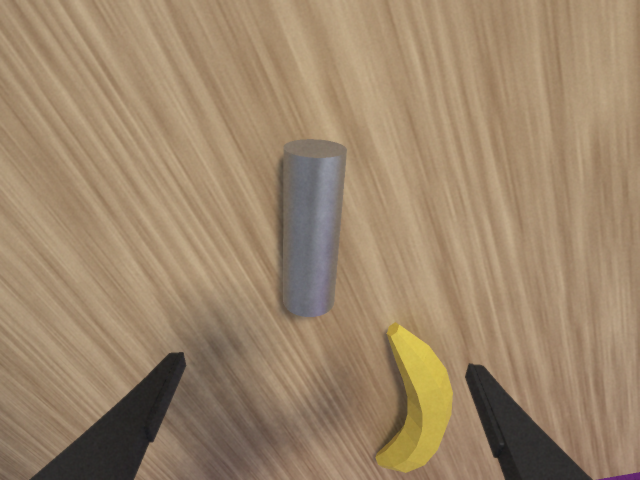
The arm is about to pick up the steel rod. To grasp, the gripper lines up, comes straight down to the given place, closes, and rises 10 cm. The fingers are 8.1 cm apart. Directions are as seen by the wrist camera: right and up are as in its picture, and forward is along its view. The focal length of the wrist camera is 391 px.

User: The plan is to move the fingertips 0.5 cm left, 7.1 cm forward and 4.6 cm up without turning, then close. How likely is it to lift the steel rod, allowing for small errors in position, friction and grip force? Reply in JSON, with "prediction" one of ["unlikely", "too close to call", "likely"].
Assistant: {"prediction": "too close to call"}

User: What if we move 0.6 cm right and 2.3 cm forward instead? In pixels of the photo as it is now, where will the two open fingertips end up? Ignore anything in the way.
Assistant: (226, 338) and (459, 347)

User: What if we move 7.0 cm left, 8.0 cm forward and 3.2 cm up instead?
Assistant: (99, 245) and (262, 250)

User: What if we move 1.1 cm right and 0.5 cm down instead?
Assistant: (222, 376) and (504, 388)

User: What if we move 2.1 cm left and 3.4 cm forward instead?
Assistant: (160, 329) and (375, 338)
